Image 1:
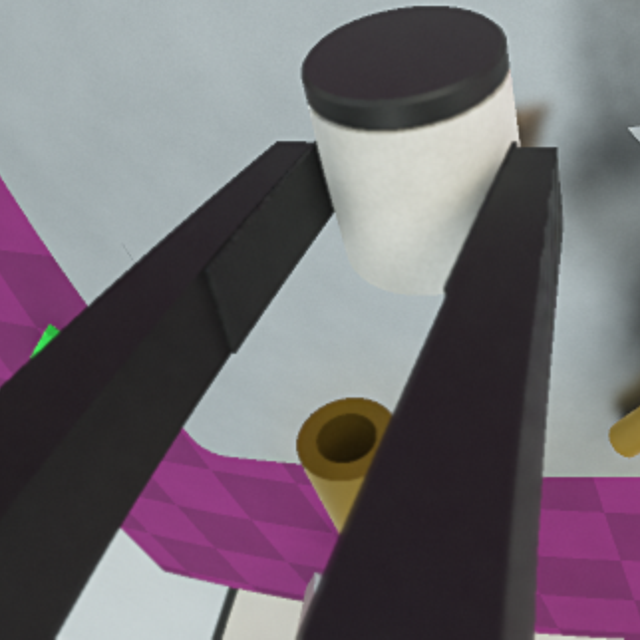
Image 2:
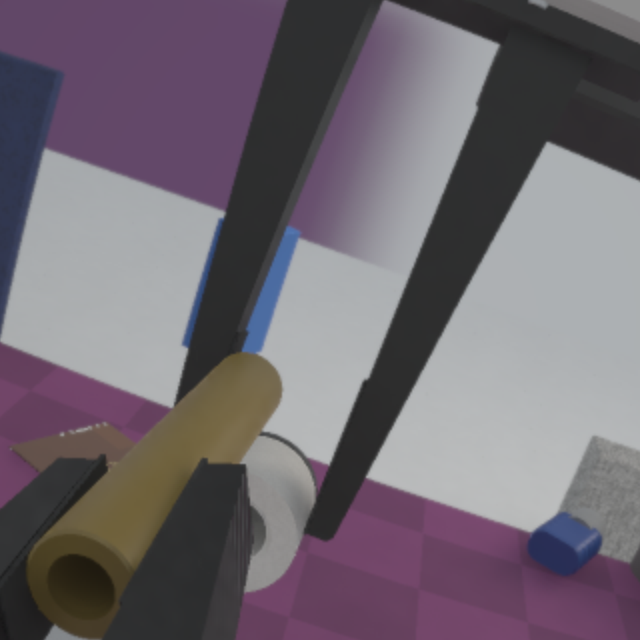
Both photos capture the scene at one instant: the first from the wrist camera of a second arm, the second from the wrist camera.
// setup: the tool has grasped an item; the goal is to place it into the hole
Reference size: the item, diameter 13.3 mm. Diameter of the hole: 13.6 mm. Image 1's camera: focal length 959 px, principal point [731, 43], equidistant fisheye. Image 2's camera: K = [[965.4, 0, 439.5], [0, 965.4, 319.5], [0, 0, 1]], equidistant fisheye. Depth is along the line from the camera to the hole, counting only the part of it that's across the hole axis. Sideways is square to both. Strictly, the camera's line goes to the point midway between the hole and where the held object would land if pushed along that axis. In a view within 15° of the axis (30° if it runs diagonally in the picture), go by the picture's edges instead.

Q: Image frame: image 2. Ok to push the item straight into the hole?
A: No. Swing the item's back end 2 deg toward the top of the picture, pivoting on its leading end. Shift the item 6 mm left and 31 mm toward the bottom of the picture. Then slide it straight in.
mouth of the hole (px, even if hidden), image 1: [437, 232]
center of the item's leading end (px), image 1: [346, 438]
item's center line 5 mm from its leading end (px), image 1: [357, 461]
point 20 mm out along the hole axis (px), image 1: [461, 335]
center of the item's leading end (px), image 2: [246, 387]
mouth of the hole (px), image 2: [231, 532]
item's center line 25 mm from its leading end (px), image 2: [211, 429]
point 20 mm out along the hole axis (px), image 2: [206, 572]
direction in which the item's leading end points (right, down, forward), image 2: [0.03, -0.20, 0.98]
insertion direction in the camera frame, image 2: [0.02, -0.15, 0.99]
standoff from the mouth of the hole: 8 mm
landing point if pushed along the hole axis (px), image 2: [256, 378]
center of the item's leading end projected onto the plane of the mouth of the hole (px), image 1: [329, 394]
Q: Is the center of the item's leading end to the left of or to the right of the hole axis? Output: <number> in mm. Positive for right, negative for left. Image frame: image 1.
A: -19
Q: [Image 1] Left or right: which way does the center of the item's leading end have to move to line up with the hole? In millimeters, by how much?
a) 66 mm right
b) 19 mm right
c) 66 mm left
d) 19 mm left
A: b
